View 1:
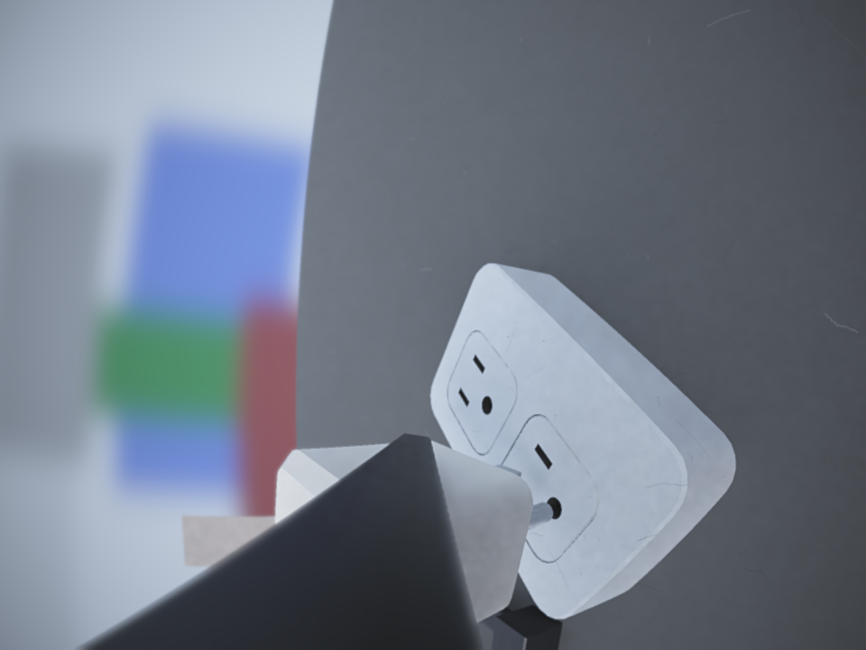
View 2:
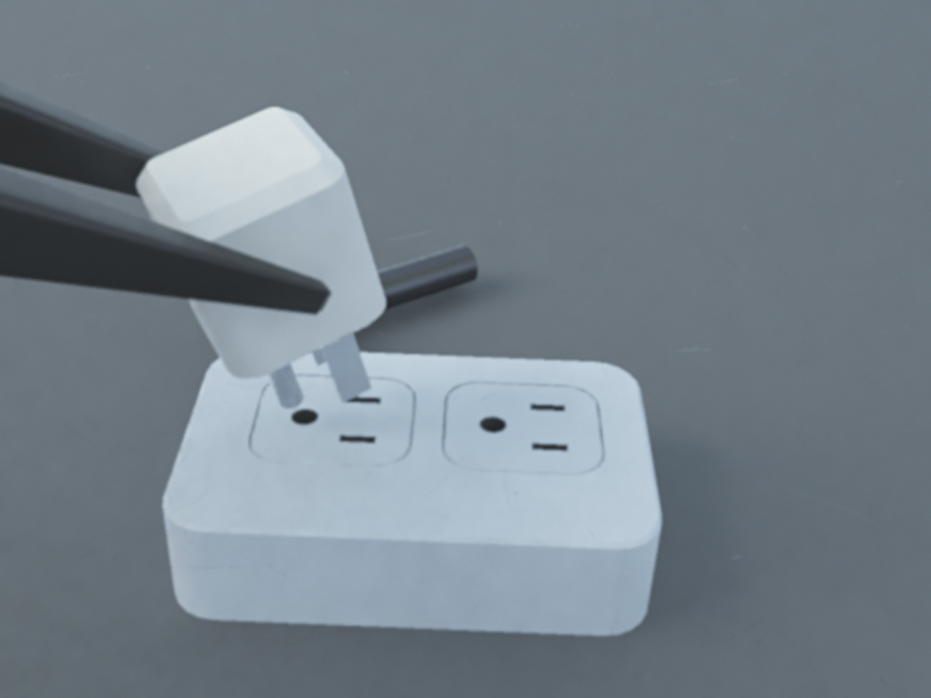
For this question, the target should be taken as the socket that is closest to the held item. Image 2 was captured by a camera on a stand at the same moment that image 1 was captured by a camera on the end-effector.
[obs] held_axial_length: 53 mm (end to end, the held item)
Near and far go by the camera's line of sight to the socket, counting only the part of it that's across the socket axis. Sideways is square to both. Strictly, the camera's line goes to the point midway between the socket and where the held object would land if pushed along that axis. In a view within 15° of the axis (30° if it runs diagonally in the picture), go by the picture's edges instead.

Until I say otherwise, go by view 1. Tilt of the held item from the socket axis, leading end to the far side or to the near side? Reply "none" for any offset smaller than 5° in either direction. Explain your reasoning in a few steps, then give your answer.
If it were straight, the held item would be seen about 52° from end-on
It's seen about 38° from end-on
Its rear end leans 52 - 38 = 14° to the near side, so its leading end points to the far side
Answer: far side
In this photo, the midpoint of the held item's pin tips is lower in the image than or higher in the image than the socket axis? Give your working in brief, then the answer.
Leading end at (523, 503), socket at (541, 489)
Gap along the axis ≈ 6.9 mm
Pushed straight in, it lands at (546, 499)
Its miss has a component of 10.1 px toward the bottom of the picture
Scale that way ≈ 4.11 px/mm
Offset = 10.1 / 4.11 = 2.5 mm
Answer: lower
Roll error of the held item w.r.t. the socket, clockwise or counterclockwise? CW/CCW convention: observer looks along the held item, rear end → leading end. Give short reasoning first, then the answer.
Across its leading end, its midline runs from (518, 530) to (529, 474)
Matched to the socket, that would run from (507, 522) to (541, 482)
So it's rolled about 28° counterclockwise
Answer: counterclockwise
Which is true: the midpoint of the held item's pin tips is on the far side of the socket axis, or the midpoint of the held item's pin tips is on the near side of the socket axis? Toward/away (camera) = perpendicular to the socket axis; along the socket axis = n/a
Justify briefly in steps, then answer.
View 1: leading end at (523, 503), socket at (541, 489)
View 2: leading end at (320, 388), socket at (334, 418)
Let g be the gap along the axis, d the offset away from view 1's camera, and s the offset downward in view 1
s ≈ 2.5 mm
In view 1 it looks 4.5 mm out along the axis: 0.76 g + 0.65 d - 0.01 s = 4.5
In view 2 it looks -2.6 mm across the axis (right is positive): 0.66 d - 0.76 s = -2.6
Solving: g = 6.9 mm, d = -1.1 mm
Answer: near side
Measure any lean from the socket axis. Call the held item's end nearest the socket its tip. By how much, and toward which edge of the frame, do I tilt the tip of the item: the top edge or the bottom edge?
5° toward the bottom edge
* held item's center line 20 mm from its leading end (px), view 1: (463, 522)
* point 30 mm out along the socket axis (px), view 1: (429, 505)
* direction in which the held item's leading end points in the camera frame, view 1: [0.72, 0.11, 0.68]
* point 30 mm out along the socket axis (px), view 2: (330, 287)
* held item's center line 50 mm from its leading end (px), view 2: (239, 178)
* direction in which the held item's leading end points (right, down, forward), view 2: [0.19, 0.72, 0.67]
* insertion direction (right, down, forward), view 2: [-0.03, 0.83, 0.56]
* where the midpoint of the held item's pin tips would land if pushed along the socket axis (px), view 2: (321, 416)
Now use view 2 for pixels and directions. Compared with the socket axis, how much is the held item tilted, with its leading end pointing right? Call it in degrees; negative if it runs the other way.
14
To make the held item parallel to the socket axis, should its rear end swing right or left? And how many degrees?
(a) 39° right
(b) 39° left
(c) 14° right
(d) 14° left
c
